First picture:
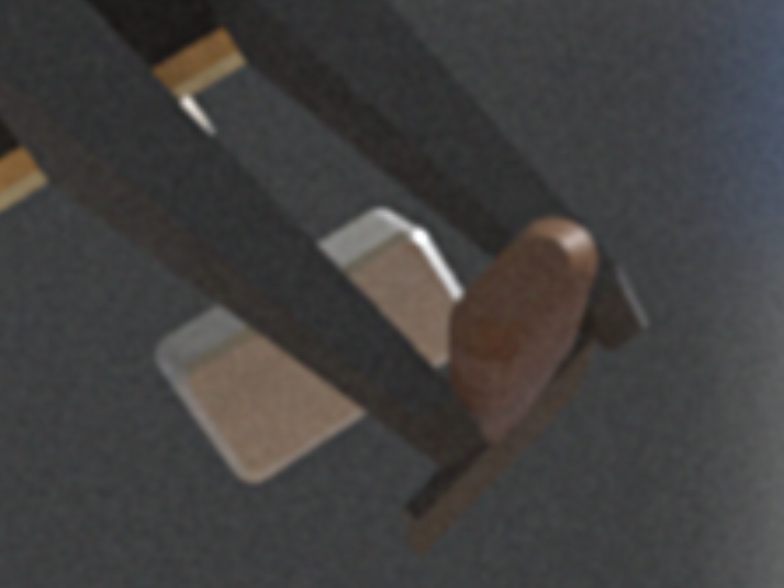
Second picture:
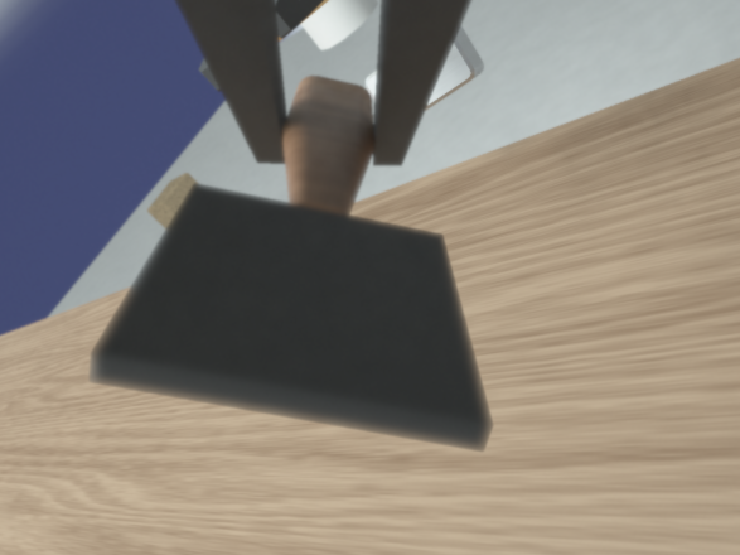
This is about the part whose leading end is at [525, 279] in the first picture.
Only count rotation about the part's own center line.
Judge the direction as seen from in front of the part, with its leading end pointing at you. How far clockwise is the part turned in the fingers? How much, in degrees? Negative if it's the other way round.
-11
